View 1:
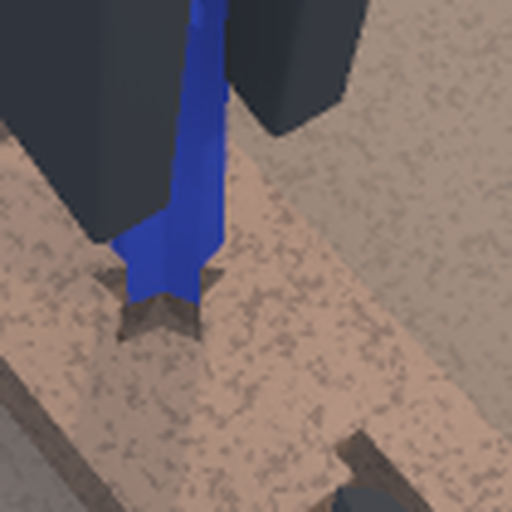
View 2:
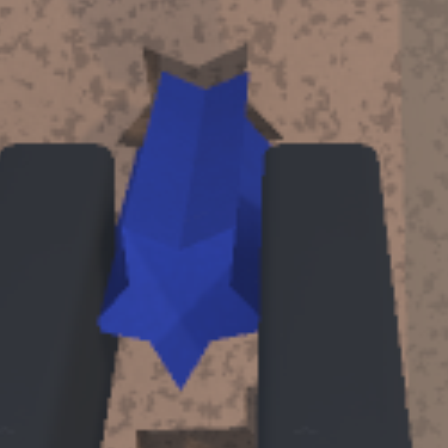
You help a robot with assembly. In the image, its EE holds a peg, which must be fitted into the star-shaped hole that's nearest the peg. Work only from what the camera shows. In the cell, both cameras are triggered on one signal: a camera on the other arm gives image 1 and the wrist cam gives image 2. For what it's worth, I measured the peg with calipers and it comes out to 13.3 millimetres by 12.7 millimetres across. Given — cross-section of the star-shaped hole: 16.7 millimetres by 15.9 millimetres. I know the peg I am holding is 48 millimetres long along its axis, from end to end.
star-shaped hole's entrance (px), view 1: (159,291)
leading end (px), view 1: (165,262)
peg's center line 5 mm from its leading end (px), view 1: (165,239)
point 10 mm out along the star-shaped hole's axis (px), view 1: (158,245)
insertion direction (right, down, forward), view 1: [0.03, 0.34, 0.94]
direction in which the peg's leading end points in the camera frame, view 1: [0.03, 0.34, 0.94]
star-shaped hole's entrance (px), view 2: (198,114)
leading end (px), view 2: (206,128)
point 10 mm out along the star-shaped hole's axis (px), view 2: (193,142)
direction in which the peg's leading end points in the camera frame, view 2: [0.00, -0.22, 0.98]
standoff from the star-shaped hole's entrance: 0.005 m
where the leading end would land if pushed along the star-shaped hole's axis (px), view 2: (208,114)
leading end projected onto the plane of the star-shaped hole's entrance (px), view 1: (166,286)

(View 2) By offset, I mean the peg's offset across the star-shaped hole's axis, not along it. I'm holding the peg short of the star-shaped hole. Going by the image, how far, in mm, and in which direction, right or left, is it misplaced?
1 mm, right

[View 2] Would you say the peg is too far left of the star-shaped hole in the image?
No

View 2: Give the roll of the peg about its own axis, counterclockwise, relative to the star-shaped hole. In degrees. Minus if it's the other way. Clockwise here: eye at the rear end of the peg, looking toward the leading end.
-2

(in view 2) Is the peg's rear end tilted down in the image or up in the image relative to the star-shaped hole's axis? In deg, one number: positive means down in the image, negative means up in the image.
0

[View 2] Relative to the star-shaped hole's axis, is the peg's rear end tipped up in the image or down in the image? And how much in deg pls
0 deg
